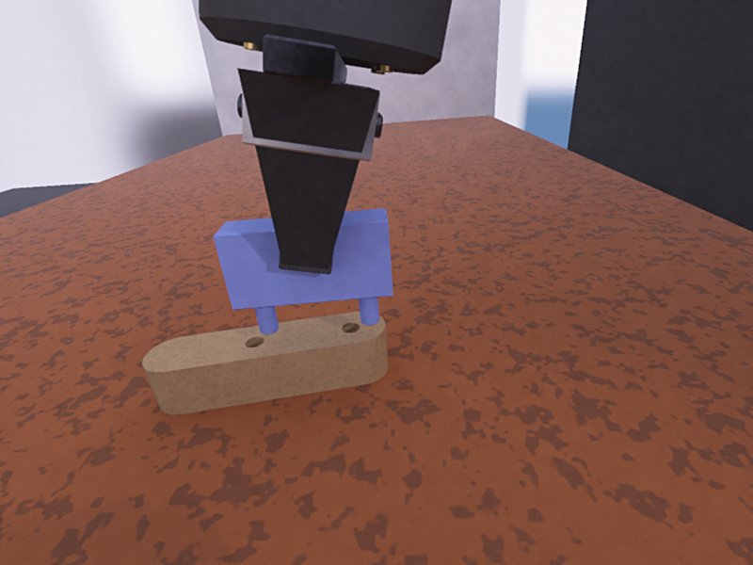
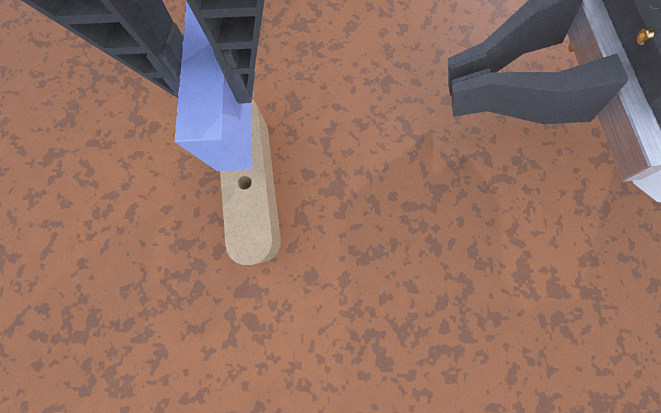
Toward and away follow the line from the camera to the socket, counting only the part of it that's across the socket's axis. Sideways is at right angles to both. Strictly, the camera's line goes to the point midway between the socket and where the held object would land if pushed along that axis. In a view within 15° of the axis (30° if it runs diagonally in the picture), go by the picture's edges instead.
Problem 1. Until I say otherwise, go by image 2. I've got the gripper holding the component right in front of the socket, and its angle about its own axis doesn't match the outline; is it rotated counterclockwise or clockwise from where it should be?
It's rotated 6.2° clockwise from where it should be.
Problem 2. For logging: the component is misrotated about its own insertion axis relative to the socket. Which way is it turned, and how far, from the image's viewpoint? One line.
clockwise 6.2 degrees
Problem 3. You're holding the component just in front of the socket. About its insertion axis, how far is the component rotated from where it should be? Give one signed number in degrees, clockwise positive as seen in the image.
+6.2°
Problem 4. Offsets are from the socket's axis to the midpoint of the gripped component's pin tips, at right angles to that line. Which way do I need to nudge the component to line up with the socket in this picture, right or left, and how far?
Left, 10 mm
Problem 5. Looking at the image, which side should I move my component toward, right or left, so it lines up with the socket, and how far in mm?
Left, 10 mm
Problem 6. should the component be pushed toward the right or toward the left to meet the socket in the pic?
toward the left
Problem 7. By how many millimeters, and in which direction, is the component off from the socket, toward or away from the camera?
4 mm away from the camera
